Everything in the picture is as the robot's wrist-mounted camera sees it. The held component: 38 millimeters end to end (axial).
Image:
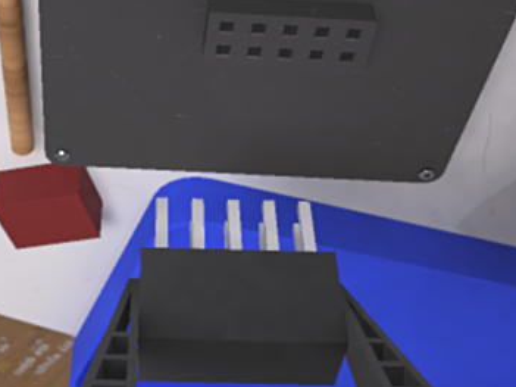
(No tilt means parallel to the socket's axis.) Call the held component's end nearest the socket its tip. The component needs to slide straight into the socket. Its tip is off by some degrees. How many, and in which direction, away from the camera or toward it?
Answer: 1.8 degrees, away from the camera.
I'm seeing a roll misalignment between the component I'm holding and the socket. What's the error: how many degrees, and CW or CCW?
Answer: 1.9° CCW
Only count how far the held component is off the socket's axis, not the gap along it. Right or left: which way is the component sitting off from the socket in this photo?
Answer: left
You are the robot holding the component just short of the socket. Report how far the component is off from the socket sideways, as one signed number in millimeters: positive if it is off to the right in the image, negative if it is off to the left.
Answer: -17 mm
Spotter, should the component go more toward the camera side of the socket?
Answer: Yes
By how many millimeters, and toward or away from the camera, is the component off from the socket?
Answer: 9 mm away from the camera.
